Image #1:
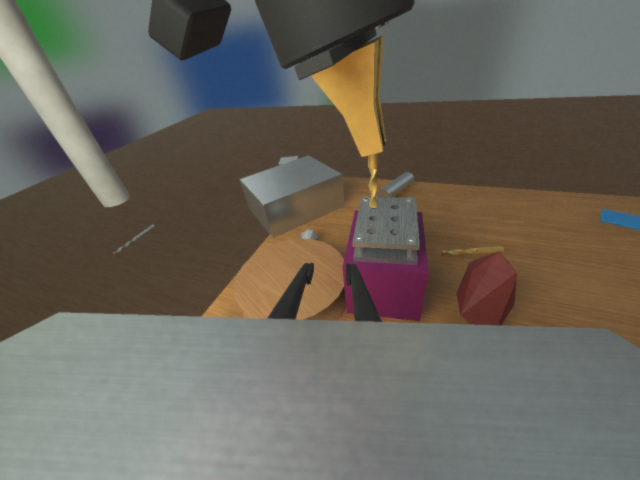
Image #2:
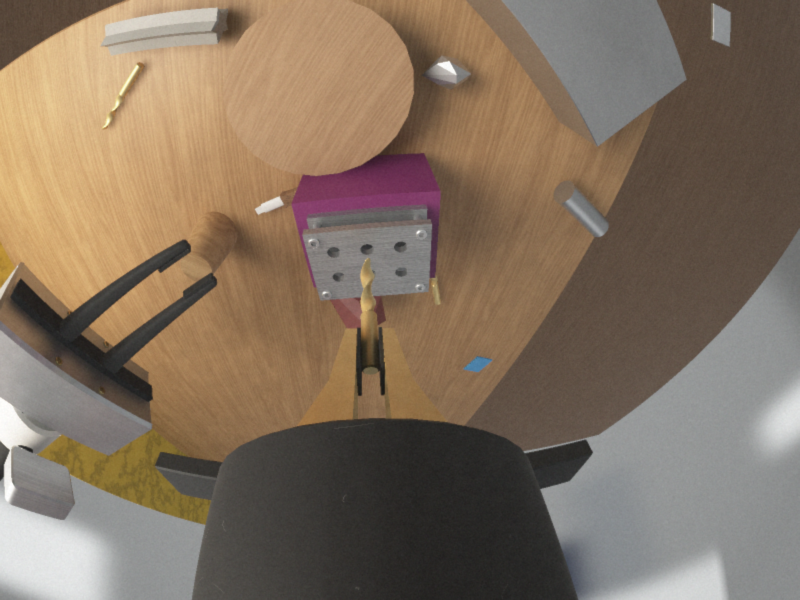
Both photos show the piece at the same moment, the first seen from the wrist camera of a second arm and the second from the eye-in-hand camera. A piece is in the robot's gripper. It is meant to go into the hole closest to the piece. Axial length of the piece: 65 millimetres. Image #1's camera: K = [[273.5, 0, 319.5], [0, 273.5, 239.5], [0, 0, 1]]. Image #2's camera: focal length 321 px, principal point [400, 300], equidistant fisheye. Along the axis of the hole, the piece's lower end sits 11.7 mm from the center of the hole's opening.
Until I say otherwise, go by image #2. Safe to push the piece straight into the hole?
Yes. It's lined up and straight, so slide it straight in.
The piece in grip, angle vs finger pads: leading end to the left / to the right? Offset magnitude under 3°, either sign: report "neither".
neither
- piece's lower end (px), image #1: [373, 207]
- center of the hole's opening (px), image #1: [373, 218]
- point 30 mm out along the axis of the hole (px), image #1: [373, 187]
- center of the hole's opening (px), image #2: [367, 249]
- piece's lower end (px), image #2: [367, 263]
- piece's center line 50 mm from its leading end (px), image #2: [369, 341]
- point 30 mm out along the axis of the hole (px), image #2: [367, 287]
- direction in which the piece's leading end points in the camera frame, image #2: [-0.09, -0.72, 0.68]
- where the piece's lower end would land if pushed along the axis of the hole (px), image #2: [367, 249]
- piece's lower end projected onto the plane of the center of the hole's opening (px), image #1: [373, 218]
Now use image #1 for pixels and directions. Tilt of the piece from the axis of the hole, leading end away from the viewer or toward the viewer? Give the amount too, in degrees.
0°
